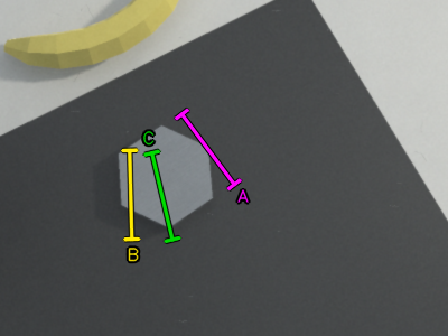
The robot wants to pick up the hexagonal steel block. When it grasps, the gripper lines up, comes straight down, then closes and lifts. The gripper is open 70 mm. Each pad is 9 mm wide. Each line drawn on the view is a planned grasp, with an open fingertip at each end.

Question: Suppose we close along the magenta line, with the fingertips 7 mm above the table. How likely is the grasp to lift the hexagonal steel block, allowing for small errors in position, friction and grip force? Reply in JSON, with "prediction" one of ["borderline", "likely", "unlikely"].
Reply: {"prediction": "unlikely"}
